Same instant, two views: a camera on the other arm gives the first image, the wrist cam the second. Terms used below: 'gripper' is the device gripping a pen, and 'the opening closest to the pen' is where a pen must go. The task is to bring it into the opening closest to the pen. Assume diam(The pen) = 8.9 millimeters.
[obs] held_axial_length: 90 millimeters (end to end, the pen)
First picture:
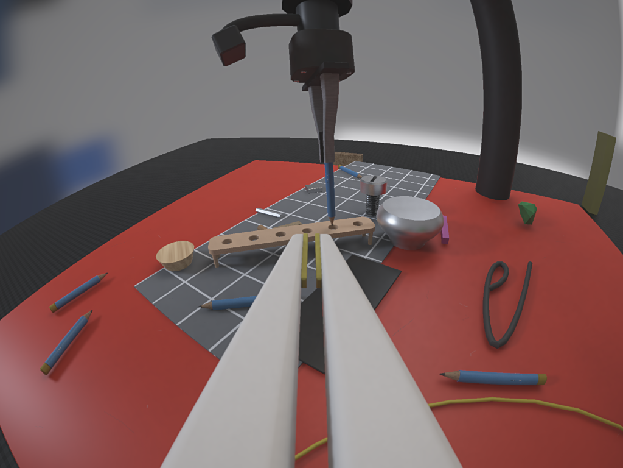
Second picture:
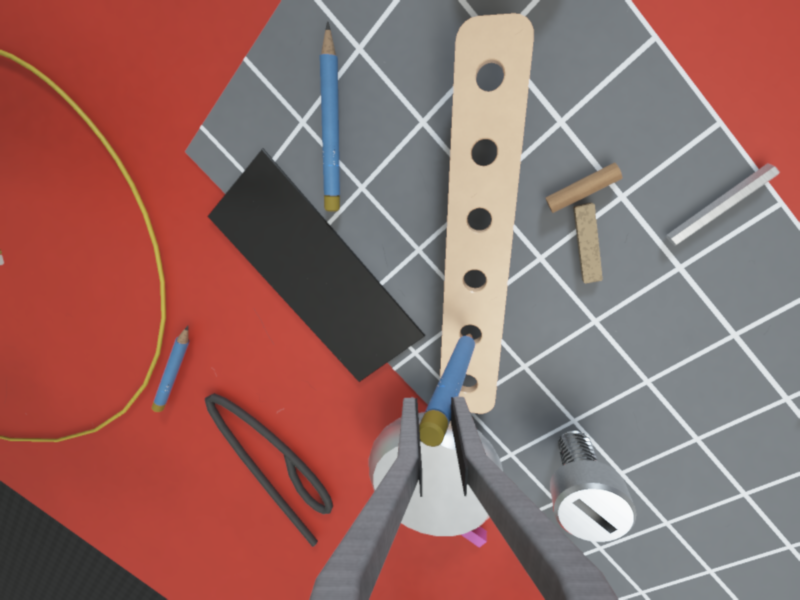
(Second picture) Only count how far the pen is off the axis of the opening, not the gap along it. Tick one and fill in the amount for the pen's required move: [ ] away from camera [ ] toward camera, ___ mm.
Away from camera, 1.3 mm

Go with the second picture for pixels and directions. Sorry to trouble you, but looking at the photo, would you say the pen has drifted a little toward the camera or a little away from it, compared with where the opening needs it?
toward

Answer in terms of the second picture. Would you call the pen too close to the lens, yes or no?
Yes

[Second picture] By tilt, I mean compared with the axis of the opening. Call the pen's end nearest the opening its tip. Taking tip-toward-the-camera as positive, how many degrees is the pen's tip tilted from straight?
-3 degrees

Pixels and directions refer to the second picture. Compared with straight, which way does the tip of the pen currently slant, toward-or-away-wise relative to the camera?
Away from the camera

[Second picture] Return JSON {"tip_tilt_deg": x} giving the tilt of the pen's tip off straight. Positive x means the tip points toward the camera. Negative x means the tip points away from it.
{"tip_tilt_deg": -3}

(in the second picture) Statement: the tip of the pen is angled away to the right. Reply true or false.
true

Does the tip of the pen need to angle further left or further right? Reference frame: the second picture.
Further left

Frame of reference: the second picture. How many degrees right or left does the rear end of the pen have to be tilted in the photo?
5° right.
